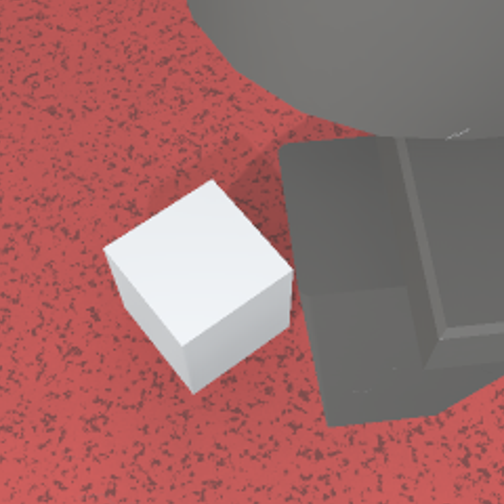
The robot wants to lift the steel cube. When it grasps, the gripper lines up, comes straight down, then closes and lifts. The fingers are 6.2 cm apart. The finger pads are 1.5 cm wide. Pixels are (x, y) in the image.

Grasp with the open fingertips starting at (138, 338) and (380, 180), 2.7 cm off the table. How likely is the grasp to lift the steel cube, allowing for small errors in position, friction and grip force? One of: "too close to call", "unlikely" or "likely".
too close to call
